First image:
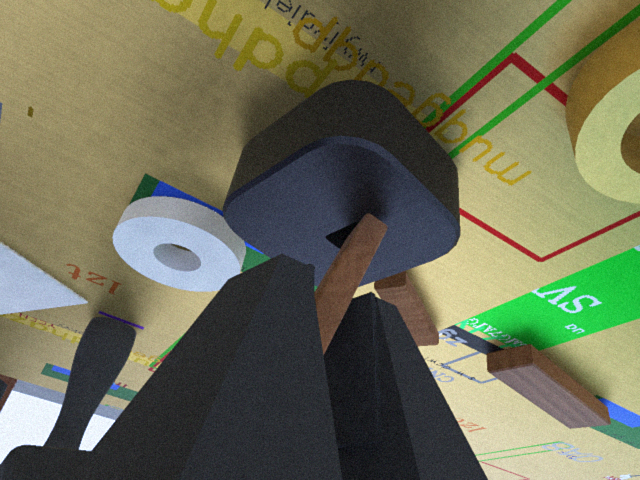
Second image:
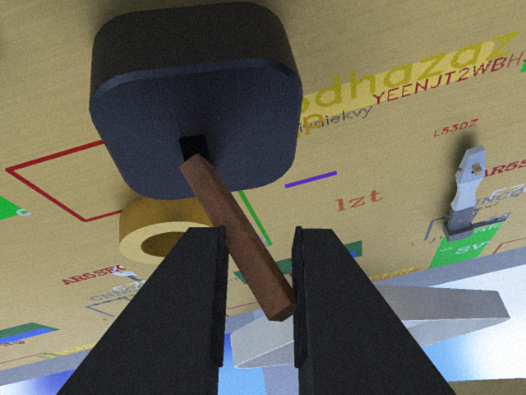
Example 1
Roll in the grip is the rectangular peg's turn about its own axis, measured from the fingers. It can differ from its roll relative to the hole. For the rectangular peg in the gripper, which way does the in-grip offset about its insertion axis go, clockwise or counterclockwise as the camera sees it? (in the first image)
counterclockwise
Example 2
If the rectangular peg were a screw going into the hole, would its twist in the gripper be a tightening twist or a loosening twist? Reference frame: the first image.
It would be a loosening twist of 23 degrees.
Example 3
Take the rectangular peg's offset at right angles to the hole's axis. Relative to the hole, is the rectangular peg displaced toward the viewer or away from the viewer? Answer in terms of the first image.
Toward the viewer
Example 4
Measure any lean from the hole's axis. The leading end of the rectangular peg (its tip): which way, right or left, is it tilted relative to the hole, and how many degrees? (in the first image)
Right, 15°
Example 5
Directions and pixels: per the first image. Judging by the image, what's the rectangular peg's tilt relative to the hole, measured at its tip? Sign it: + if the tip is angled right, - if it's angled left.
15°
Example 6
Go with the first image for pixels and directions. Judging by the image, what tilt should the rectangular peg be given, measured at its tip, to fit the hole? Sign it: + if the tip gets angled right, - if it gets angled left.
-15°
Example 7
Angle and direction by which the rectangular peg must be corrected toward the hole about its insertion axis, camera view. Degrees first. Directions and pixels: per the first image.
23° clockwise
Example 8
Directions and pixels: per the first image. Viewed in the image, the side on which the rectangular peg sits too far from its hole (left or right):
Right
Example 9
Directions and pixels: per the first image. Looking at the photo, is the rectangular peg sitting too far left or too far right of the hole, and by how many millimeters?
Too far right, 4 mm
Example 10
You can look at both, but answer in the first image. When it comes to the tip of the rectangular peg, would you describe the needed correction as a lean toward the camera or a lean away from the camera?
Toward
